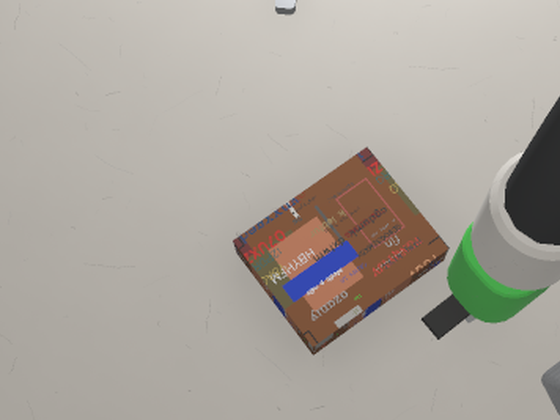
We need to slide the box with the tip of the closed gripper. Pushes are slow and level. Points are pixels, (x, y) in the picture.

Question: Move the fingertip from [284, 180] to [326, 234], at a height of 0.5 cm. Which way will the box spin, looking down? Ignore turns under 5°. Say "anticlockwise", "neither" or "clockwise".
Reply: neither

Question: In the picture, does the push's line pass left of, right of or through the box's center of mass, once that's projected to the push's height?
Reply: Through it

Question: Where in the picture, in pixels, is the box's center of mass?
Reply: [340, 250]
